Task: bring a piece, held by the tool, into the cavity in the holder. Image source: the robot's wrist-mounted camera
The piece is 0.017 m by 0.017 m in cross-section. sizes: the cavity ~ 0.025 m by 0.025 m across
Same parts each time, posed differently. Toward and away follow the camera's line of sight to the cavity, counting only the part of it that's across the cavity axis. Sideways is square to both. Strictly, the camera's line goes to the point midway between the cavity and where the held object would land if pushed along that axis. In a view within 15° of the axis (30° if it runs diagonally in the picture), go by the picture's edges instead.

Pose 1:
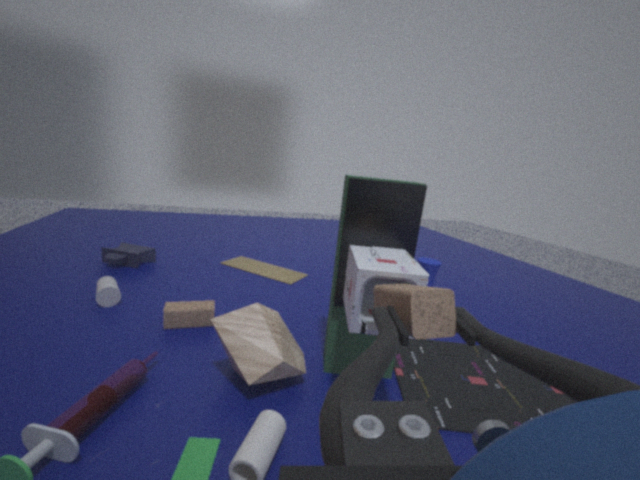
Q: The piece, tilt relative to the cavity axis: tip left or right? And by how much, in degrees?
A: 17.8 deg left

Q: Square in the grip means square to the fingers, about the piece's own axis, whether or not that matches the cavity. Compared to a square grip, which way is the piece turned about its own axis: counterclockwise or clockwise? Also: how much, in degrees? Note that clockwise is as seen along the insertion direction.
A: 1.7 deg counterclockwise

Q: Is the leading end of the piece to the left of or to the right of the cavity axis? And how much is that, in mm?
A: 2 mm right
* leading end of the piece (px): (391, 302)

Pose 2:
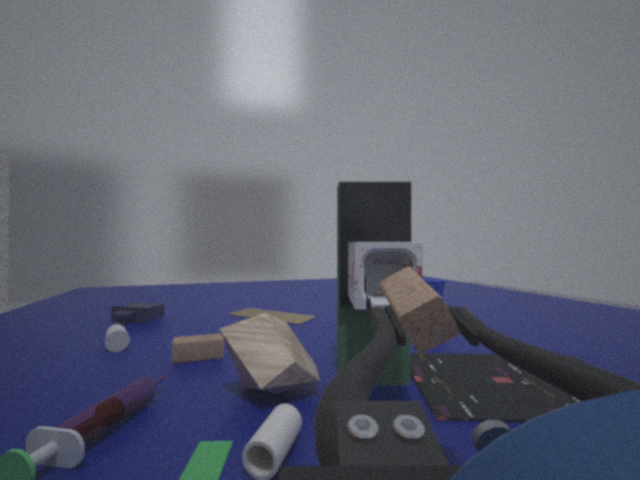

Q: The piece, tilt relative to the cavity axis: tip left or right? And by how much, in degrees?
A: 0.6 deg left

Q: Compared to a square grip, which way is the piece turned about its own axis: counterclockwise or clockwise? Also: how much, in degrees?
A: 30.7 deg counterclockwise

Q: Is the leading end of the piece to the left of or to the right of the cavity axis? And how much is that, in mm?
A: 4 mm right
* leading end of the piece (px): (402, 289)
